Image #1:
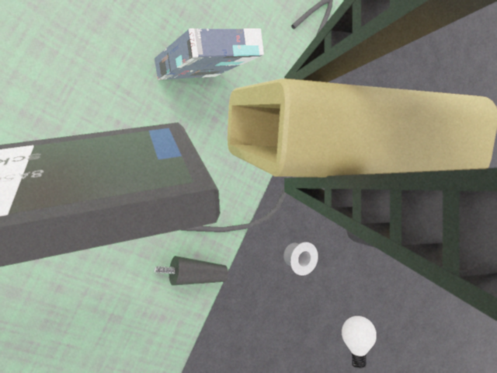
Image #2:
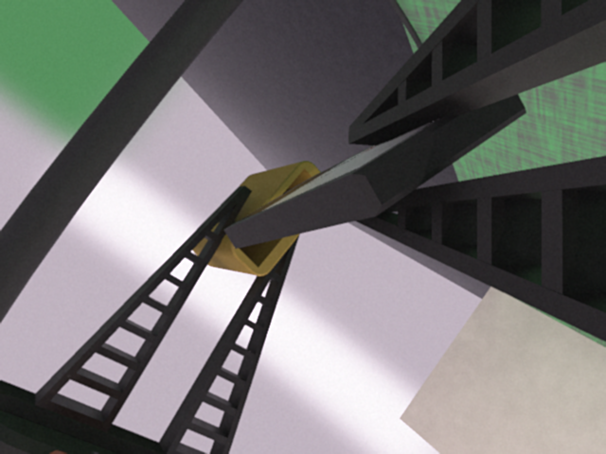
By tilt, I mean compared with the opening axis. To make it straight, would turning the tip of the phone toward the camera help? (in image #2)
Yes
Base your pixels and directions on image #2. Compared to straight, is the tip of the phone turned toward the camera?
No
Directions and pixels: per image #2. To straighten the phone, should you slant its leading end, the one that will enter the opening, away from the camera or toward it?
toward
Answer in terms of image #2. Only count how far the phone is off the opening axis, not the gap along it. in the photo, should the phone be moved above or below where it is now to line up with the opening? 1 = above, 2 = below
2
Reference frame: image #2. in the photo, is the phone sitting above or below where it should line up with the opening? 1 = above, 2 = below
1
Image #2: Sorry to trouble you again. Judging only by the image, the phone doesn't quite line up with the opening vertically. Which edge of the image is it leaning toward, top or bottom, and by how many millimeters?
Top, 2 mm
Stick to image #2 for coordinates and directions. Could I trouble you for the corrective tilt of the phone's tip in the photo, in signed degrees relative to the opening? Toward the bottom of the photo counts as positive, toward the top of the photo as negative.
-6°
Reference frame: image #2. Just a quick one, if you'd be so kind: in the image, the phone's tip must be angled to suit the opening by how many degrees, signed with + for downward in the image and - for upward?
-6°
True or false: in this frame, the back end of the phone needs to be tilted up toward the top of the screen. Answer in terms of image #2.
False
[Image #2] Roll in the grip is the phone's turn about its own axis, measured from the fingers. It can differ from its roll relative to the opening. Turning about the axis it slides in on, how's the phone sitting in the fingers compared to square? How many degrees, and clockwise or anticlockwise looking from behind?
31 degrees anticlockwise
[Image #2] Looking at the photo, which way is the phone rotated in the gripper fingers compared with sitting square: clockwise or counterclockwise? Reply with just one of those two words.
counterclockwise
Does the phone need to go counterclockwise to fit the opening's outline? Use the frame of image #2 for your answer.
Yes
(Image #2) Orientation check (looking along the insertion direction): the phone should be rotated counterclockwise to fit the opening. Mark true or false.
True
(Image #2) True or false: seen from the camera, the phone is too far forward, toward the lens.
True
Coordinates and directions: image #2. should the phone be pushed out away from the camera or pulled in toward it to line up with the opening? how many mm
pushed out away from the camera, 12 mm
